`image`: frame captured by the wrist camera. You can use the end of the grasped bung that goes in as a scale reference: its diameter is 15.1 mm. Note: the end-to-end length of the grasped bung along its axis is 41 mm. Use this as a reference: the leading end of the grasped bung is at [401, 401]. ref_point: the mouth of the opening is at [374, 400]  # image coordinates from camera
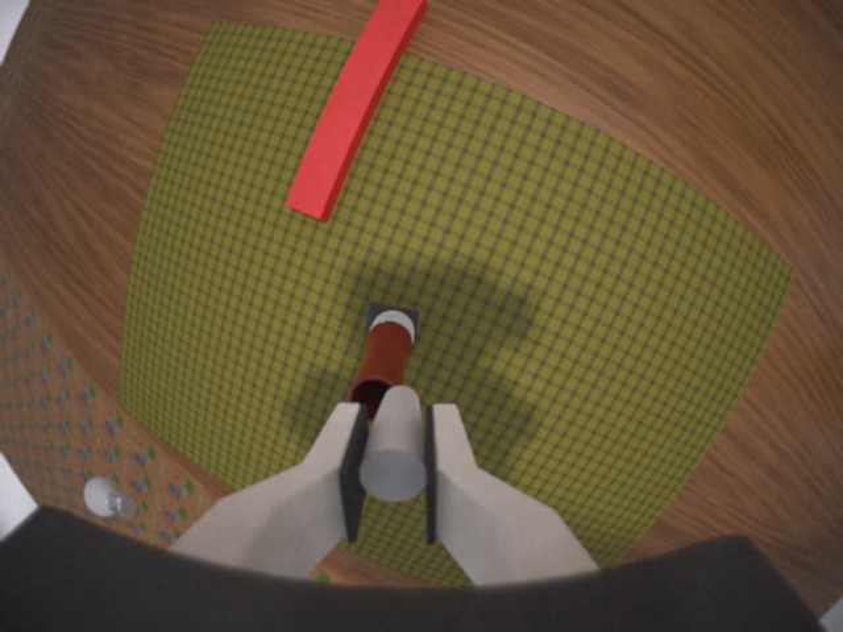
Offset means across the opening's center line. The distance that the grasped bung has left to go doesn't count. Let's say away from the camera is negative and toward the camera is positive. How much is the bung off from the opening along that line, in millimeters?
+2.8 mm
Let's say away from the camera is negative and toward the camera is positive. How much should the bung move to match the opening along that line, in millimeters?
-2.8 mm
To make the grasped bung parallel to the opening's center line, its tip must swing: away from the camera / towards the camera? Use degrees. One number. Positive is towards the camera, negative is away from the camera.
0
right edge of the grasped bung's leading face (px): [418, 404]
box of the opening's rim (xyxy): [351, 379, 397, 421]
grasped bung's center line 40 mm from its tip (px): [393, 473]
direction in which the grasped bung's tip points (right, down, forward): [0.00, -0.23, 0.97]
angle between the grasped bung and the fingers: 0 degrees
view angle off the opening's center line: 27 degrees
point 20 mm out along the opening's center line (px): [366, 430]
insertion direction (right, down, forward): [0.00, -0.23, 0.97]
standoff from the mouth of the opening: 2.2 mm
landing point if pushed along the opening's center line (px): [401, 398]
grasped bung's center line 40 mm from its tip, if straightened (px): [393, 473]
